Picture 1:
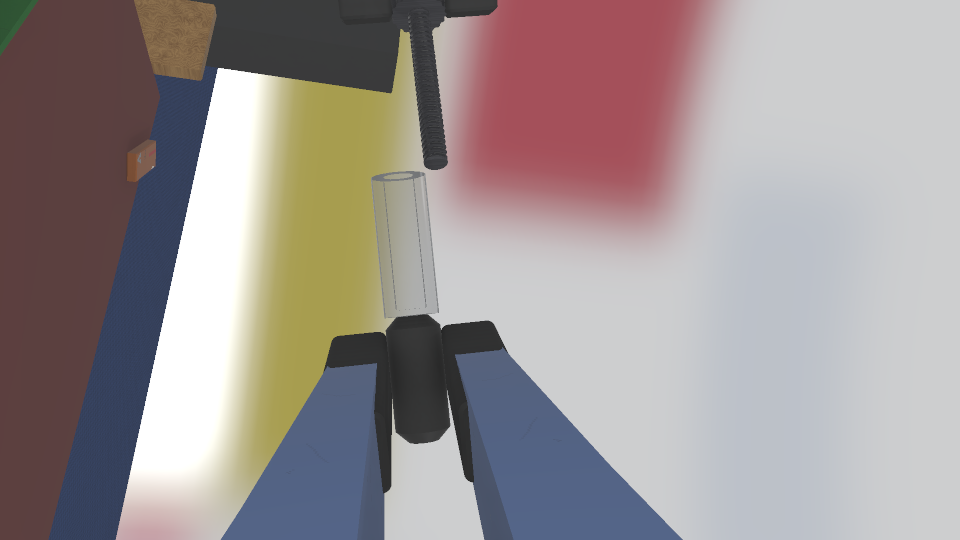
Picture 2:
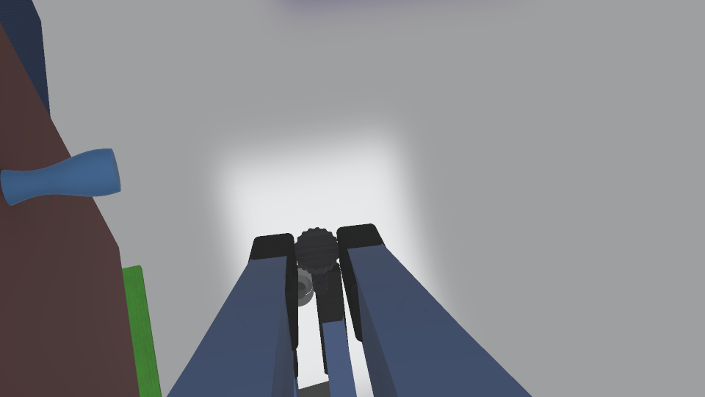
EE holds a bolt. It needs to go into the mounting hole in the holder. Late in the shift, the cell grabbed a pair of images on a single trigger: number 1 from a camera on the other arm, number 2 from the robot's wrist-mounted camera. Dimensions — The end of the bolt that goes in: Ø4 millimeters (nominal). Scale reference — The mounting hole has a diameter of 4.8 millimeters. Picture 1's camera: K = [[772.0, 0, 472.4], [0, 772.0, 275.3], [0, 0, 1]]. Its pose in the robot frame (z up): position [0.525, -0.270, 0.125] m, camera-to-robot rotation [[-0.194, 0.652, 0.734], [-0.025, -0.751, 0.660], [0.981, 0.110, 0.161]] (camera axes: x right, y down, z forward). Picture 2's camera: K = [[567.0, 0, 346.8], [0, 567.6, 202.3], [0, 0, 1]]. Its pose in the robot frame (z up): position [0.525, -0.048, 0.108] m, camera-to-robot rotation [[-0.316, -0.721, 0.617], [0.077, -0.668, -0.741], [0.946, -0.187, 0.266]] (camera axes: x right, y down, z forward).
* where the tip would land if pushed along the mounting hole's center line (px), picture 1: (436, 173)
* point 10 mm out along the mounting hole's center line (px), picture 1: (392, 113)
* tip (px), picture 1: (436, 164)
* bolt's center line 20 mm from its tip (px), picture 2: (318, 266)

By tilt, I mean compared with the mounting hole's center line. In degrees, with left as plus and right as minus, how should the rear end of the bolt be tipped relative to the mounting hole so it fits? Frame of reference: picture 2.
-2°

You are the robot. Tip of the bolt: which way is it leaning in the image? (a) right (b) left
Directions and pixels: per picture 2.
a

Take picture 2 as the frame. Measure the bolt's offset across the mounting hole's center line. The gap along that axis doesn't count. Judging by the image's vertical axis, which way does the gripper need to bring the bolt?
Down

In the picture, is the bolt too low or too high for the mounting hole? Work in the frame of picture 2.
It's too high in the picture.
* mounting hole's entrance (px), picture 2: (297, 290)
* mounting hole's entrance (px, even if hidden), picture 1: (398, 176)

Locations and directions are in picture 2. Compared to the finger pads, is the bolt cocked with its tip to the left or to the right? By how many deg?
0°

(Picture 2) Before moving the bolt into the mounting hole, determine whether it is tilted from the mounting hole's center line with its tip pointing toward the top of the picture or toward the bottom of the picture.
down

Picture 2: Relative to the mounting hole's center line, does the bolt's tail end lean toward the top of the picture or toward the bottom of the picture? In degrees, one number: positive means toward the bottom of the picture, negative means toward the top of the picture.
-21
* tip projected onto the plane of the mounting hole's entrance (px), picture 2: (320, 287)
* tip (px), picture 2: (320, 287)

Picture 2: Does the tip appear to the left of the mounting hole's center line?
no

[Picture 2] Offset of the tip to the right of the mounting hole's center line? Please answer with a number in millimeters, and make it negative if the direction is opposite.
6.1
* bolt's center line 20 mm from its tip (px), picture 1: (424, 61)
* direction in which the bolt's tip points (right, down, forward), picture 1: [0.12, 0.92, -0.38]
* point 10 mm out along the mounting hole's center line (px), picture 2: (296, 295)
